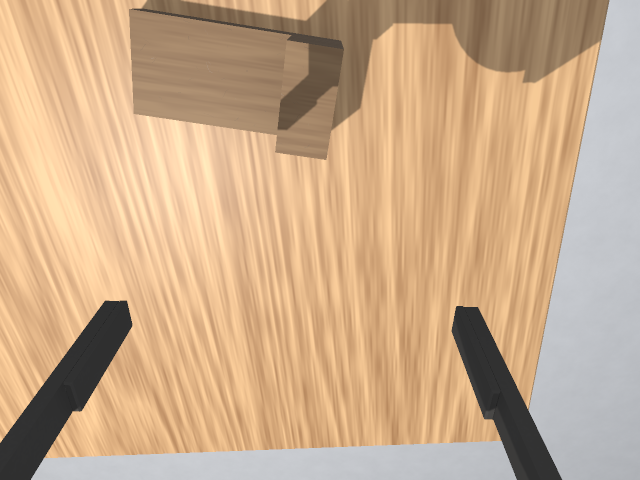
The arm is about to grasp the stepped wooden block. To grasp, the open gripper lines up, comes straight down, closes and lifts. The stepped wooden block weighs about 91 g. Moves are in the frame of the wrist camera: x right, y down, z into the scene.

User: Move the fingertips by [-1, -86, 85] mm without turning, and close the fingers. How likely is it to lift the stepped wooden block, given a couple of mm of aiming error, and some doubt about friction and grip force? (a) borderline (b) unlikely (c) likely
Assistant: c

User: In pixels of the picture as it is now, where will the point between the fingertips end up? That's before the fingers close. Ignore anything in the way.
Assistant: [300, 118]
